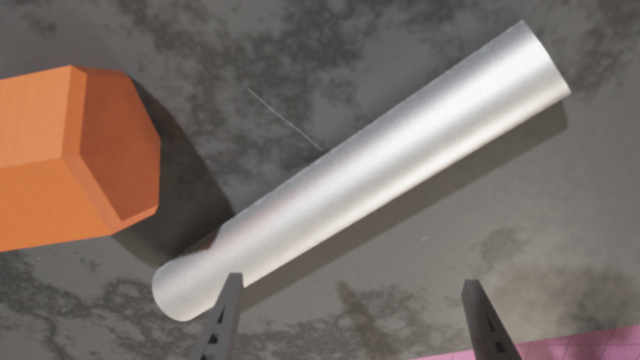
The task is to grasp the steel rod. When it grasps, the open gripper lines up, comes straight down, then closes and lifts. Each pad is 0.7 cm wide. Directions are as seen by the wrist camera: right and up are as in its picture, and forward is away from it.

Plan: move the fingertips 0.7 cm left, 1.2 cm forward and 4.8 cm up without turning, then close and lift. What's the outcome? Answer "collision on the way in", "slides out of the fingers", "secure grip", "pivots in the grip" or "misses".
collision on the way in
